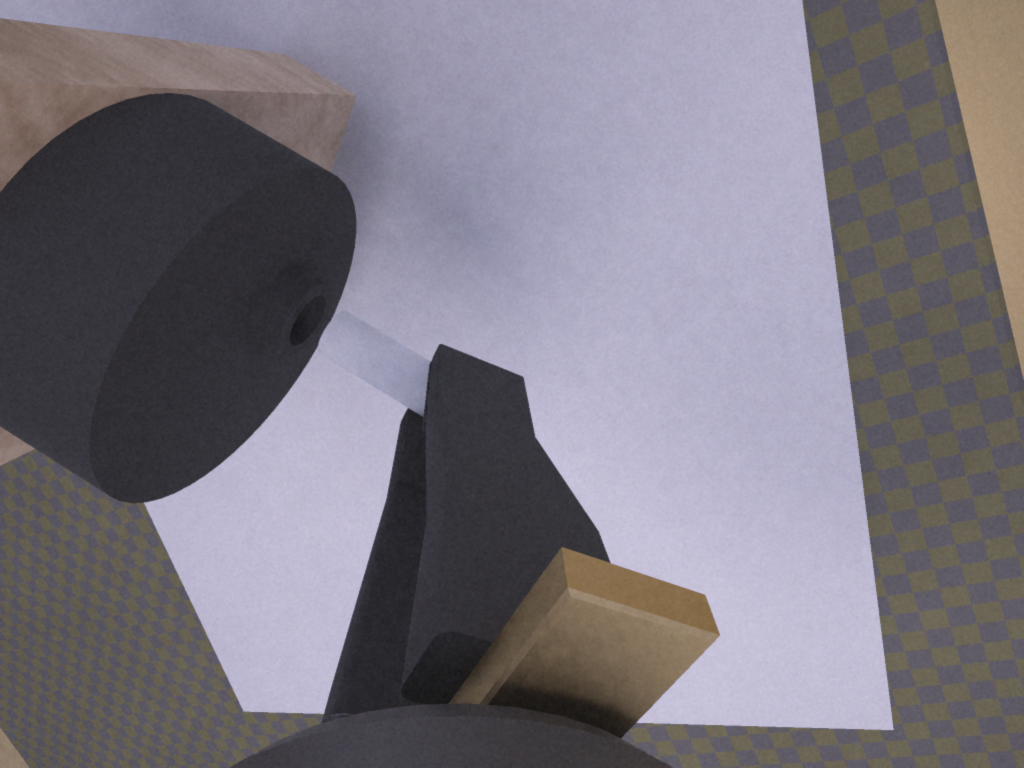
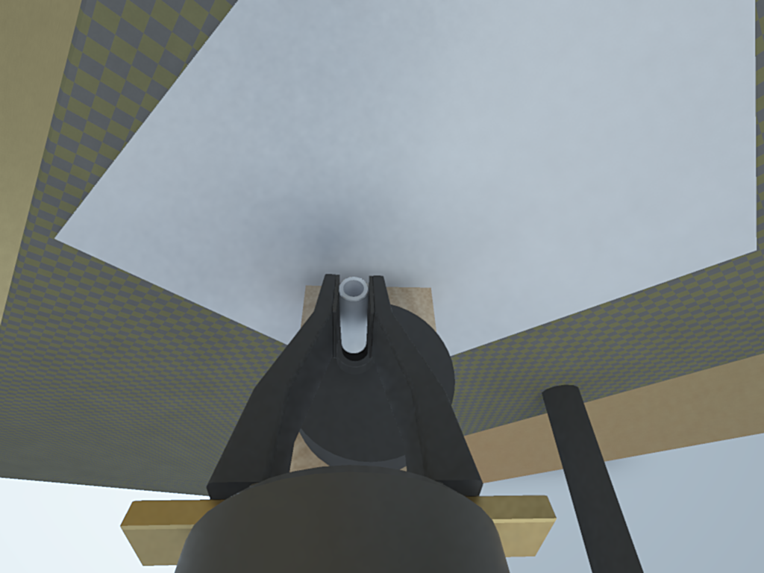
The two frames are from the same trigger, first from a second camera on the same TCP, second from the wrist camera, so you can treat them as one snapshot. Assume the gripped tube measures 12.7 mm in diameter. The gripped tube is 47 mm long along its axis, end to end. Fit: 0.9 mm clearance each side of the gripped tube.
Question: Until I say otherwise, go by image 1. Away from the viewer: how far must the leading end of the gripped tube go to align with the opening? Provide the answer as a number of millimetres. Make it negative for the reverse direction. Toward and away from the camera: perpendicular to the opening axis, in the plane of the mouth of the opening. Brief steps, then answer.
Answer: Image 1: tip at [333, 332], opening at [308, 320]
Image 2: tip at [353, 341], opening at [355, 348]
Let g be the gap along the axis, d the offset away from image 1's camera, and s the offset downward in image 1
s ≈ -0.8 mm
In image 1 it looks 6.6 mm out along the axis: 0.94 g + 0.35 d = 6.6
In image 2 it looks 3.6 mm out along the axis: 0.46 g + 0.75 d - 0.47 s = 3.6
Solving: g = 7.0 mm, d = 0.0 mm
Answer: 0.0
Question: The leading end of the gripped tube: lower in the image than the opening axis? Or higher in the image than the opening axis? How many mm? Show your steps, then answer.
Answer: Tip at [333, 332], opening at [308, 320]
Gap along the axis ≈ 7.1 mm
Pushed straight in, it lands at [309, 318]
Its miss has a component of 3.2 px toward the top of the picture
Scale that way ≈ 4.0 px/mm
Offset = 3.2 / 4.0 = 0.8 mm
Answer: higher, 0.8 mm
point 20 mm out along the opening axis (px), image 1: [375, 361]
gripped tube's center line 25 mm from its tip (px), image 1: [418, 383]
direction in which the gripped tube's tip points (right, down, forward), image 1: [-0.86, -0.51, 0.07]
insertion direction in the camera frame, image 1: [-0.86, -0.51, 0.07]
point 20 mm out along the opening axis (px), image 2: [355, 329]
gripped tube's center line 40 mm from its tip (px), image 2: [353, 298]
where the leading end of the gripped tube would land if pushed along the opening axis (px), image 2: [353, 348]
